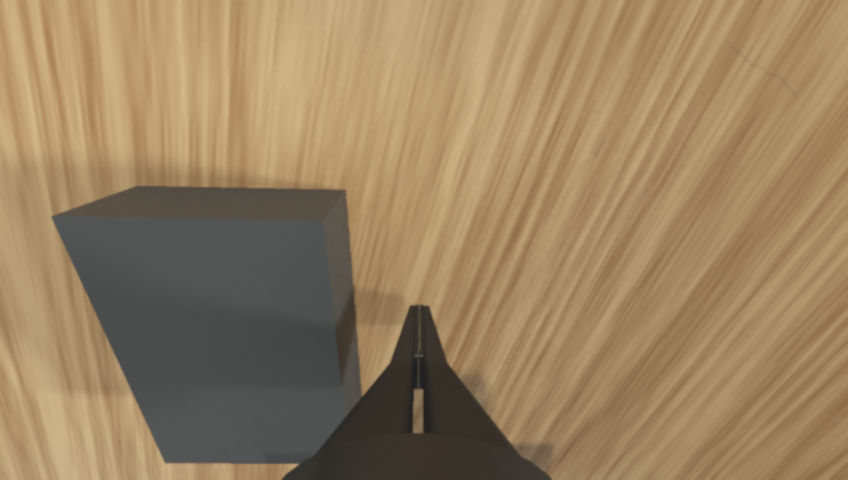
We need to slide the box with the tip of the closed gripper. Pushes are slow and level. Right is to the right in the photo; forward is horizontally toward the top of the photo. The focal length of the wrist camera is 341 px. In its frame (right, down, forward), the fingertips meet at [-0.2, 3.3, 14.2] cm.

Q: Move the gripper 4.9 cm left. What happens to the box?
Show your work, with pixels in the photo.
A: The push goes from [419, 319] to [302, 319].
In the photo, it goes mostly left.
The center of mass is at [250, 334]. Projected to the push's height, it's at [262, 316].
The push's line passes through the center of mass.
Pushing left, through the center of mass, slides it with almost no turn.
Answer: It slides along with almost no turn.

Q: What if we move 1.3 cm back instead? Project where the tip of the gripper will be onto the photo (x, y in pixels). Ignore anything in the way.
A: [420, 343]

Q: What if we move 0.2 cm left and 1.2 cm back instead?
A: [415, 342]

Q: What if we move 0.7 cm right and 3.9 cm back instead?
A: [433, 388]
